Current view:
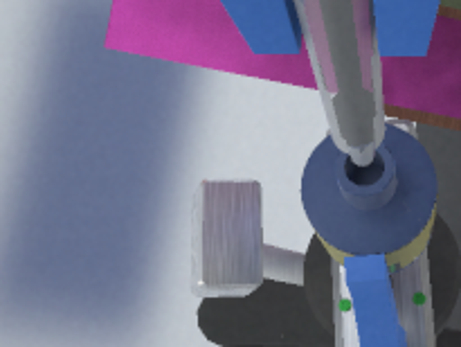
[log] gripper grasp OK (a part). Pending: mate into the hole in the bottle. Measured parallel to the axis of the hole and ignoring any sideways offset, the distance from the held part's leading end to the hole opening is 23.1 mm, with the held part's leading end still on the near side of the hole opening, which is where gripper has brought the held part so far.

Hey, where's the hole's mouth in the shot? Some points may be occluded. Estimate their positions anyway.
(364, 166)
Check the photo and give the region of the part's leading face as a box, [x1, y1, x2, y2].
[351, 144, 373, 166]
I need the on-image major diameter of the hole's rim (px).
40
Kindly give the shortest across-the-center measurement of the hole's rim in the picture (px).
39
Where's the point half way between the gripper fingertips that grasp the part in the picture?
(341, 21)
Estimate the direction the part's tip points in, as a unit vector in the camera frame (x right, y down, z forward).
[-0.01, 0.34, 0.94]
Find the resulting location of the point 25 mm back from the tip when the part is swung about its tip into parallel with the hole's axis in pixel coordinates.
(353, 114)
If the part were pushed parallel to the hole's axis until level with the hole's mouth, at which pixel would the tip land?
(368, 183)
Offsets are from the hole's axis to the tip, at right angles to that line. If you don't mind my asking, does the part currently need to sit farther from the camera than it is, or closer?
farther
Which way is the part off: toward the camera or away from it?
Toward the camera, 4 mm.
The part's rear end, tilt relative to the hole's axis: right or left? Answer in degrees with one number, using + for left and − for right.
-1
